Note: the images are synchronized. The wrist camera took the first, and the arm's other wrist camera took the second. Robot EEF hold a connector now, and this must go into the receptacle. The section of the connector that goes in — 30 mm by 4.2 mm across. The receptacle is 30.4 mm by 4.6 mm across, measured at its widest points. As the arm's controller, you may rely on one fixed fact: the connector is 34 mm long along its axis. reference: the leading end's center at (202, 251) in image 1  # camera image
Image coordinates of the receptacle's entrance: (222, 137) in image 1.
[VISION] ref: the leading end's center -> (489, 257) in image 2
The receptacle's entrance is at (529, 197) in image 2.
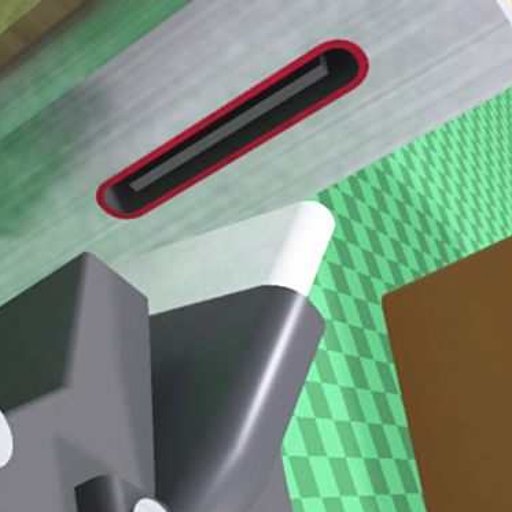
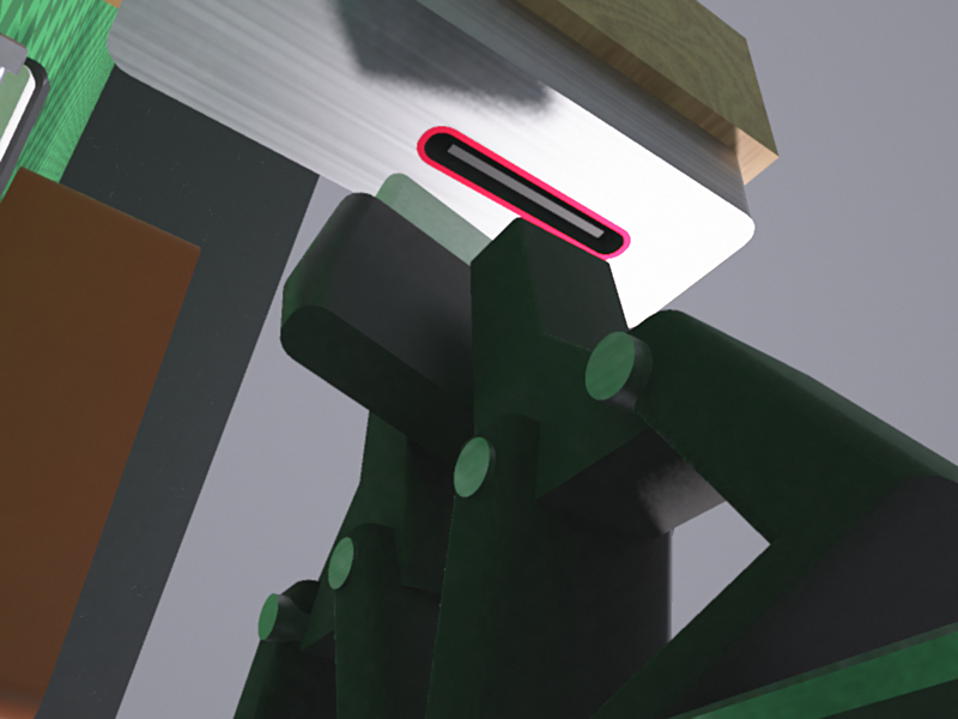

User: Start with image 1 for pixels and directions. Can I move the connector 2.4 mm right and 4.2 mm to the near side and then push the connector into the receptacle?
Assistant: Not yet. Swing the connector's tail end 20° right, pivoting on its leading end. Then make that move, and guide it straight in.
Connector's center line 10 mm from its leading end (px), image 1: (166, 325)
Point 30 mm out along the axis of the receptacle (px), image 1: (231, 375)
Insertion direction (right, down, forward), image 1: [0.03, -0.82, 0.57]
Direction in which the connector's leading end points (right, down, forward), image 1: [0.37, -0.77, 0.52]
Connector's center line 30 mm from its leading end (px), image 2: (451, 398)
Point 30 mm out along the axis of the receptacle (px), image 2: (530, 387)
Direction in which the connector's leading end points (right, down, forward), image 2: [0.13, -0.52, 0.85]
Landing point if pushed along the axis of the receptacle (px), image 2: (491, 191)
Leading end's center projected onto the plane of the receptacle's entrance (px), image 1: (200, 170)
